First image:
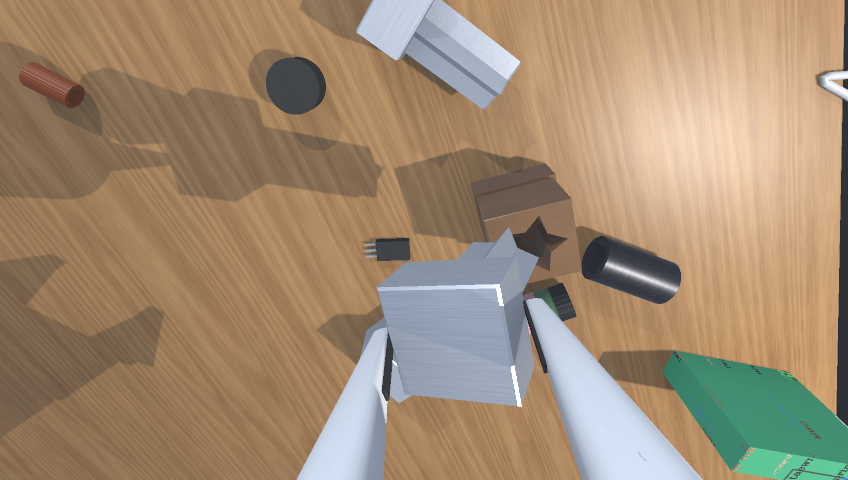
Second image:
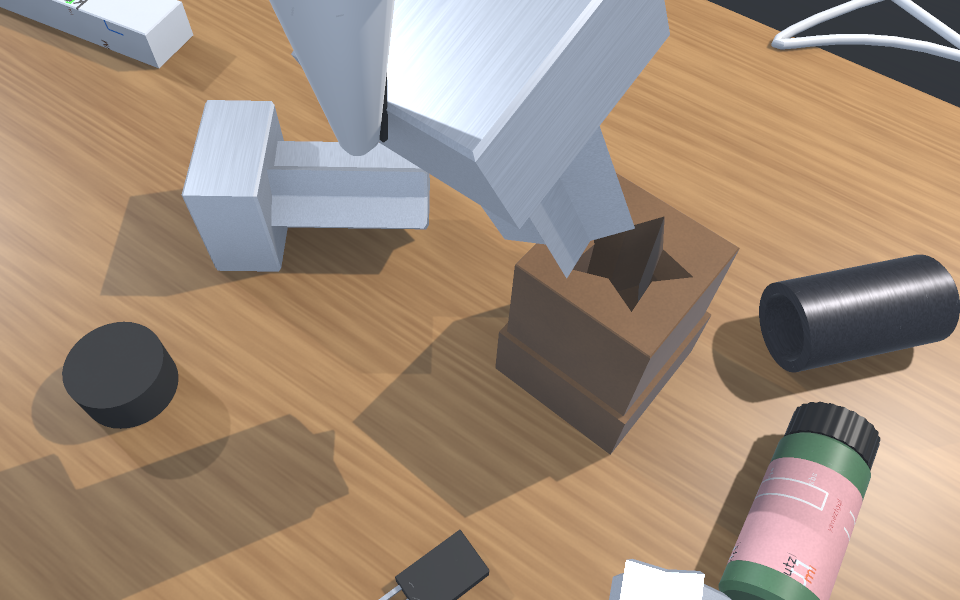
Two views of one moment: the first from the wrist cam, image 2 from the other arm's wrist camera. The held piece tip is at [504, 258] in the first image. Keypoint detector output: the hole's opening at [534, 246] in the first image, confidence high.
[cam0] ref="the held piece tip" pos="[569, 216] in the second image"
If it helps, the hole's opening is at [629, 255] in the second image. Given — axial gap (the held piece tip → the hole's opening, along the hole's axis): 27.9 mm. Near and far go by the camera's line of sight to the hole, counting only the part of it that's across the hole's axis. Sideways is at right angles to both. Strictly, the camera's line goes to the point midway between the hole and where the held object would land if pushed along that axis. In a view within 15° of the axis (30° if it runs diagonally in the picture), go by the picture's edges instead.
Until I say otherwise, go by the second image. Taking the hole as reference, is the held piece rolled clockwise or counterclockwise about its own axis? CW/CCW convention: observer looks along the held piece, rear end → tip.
Clockwise

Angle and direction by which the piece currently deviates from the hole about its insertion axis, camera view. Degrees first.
2° clockwise

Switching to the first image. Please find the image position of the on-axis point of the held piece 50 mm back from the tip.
[475, 301]

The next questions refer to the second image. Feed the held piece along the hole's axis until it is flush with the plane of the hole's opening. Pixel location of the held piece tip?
[557, 274]

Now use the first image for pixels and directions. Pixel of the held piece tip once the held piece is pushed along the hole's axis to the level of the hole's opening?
[497, 236]

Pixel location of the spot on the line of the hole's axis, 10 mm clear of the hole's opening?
[537, 254]

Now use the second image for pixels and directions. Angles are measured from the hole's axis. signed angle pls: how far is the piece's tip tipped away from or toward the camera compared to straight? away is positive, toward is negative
+16°

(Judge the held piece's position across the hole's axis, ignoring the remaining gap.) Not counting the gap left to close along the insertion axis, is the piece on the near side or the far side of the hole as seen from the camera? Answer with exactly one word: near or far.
near

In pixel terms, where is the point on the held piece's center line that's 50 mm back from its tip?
[516, 111]

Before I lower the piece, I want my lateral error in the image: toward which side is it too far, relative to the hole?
The left.

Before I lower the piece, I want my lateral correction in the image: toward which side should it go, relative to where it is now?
The right.

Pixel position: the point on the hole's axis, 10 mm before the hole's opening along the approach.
[635, 236]

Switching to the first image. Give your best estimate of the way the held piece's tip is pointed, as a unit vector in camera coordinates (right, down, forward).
[0.41, -0.33, 0.85]
